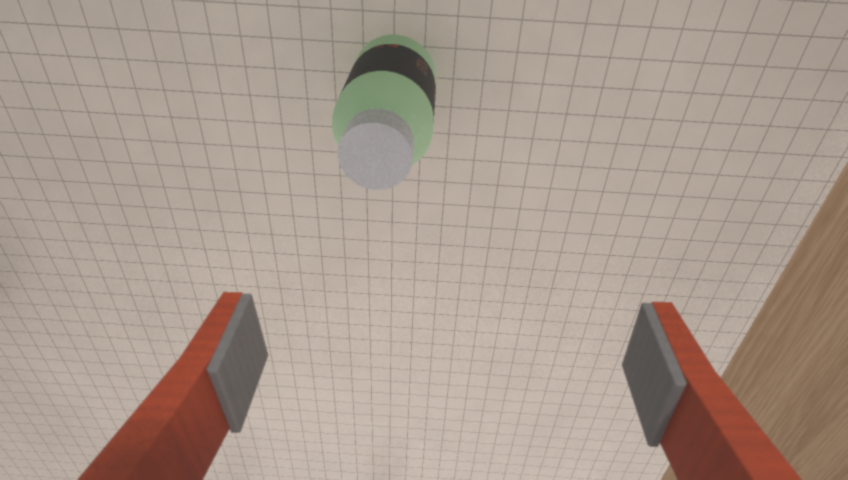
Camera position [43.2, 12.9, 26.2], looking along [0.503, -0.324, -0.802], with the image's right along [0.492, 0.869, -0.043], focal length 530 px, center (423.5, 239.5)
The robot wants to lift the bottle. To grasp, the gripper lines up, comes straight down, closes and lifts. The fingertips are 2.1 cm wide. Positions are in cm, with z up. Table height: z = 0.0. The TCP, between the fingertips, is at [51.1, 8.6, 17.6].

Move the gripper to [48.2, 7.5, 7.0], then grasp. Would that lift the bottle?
No
